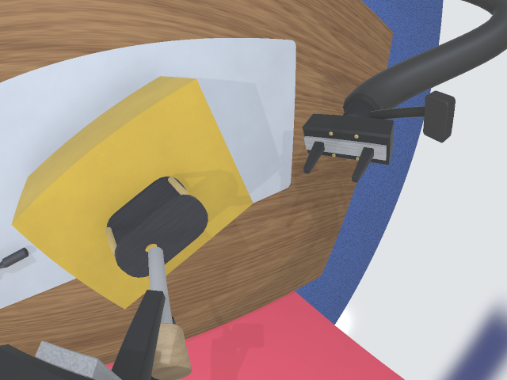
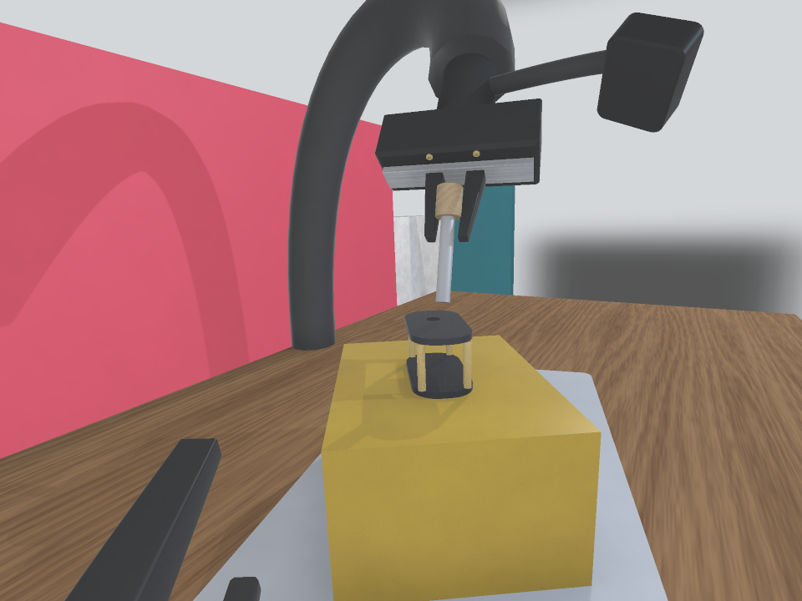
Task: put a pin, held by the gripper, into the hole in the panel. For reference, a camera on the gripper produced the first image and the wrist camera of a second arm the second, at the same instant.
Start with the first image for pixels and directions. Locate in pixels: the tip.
(155, 252)
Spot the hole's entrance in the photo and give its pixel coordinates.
(152, 249)
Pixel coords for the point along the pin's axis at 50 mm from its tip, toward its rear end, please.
(161, 316)
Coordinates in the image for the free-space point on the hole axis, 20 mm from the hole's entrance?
(162, 267)
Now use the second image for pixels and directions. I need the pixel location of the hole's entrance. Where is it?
(433, 319)
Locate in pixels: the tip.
(442, 302)
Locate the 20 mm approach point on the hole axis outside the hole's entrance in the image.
(432, 290)
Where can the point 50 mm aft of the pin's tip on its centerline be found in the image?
(447, 231)
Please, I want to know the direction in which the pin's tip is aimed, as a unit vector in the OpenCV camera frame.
[-0.07, 0.99, -0.08]
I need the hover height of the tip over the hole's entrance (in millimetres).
12 mm
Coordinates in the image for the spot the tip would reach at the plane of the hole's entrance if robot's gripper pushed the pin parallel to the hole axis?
(443, 319)
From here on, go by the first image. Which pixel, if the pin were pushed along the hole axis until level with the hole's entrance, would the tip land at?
(149, 241)
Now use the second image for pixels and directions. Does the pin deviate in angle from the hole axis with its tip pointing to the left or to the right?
left
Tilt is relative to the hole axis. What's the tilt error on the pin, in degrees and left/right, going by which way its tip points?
5° left
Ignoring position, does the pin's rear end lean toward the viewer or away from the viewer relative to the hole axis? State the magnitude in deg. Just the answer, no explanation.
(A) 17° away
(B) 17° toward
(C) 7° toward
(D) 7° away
A
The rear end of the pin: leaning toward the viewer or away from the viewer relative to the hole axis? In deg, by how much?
away, 17°
